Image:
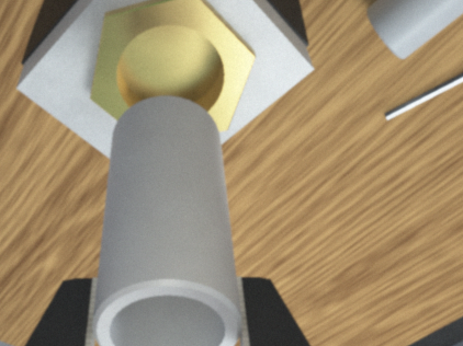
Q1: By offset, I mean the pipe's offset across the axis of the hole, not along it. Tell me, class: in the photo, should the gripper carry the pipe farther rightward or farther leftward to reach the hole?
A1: It should carry it farther rightward.
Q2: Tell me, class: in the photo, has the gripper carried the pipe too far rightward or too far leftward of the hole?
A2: It has carried it too far leftward.
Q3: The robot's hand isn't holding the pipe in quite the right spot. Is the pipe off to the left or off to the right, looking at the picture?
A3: It's off to the left.
